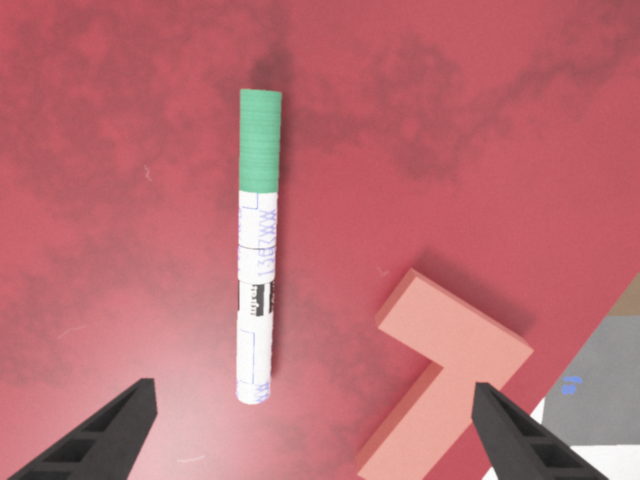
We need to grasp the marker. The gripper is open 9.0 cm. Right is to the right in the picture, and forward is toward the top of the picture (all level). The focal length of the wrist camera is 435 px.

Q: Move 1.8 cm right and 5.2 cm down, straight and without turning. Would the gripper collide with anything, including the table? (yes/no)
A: no

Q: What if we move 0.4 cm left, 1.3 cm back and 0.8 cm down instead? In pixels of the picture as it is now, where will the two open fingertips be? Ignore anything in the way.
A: (157, 417) and (447, 420)

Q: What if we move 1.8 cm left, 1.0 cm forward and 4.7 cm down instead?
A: (150, 296) and (387, 299)

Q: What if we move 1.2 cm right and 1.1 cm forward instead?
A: (197, 360) and (521, 364)
